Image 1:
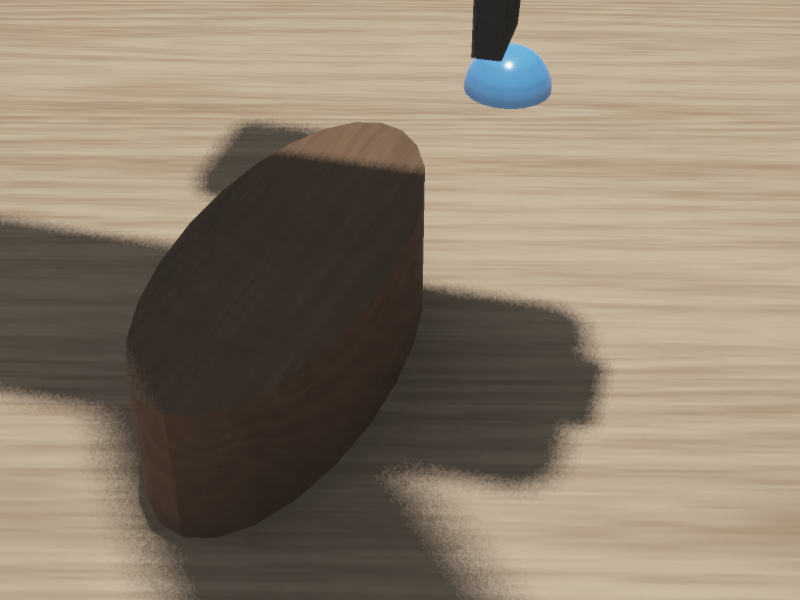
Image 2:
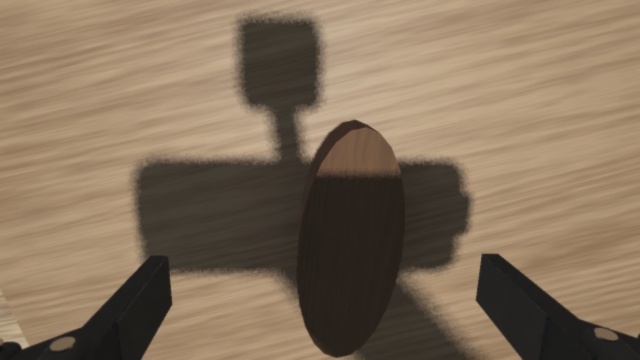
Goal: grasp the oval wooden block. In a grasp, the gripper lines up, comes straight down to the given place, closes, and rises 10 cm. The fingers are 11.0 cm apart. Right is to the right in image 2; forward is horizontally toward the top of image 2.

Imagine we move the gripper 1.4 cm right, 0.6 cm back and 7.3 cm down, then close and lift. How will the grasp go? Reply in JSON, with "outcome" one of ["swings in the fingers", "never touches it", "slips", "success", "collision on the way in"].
{"outcome": "success"}
